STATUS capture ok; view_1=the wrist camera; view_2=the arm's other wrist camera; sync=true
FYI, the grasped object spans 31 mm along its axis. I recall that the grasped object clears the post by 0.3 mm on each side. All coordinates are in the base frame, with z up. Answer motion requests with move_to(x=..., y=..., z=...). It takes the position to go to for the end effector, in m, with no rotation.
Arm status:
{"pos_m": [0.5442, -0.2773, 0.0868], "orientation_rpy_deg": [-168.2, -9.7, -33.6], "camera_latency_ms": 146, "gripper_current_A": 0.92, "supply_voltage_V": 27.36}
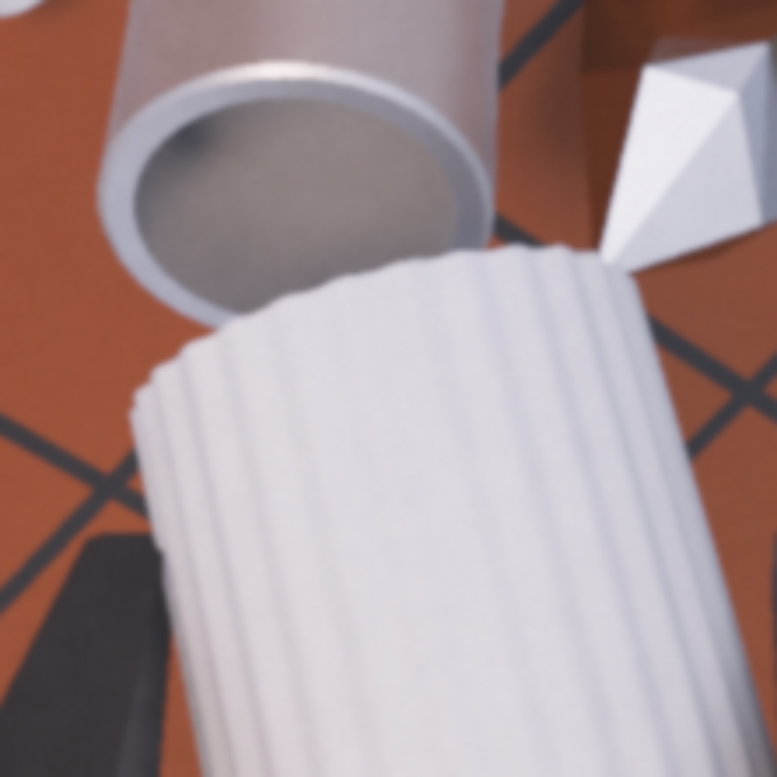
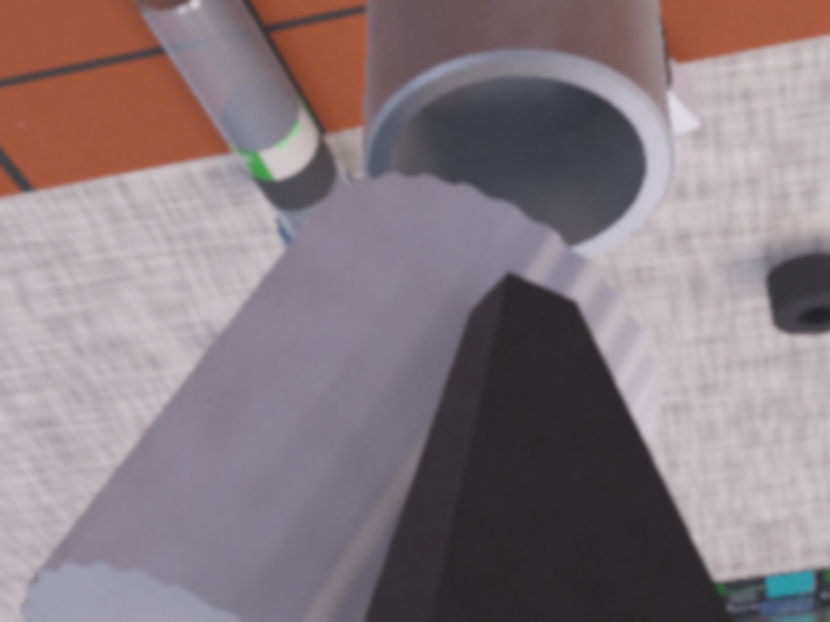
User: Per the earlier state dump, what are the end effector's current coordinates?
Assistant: [0.5442, -0.2773, 0.0868]
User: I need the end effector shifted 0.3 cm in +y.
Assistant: move_to(x=0.5442, y=-0.2743, z=0.0868)
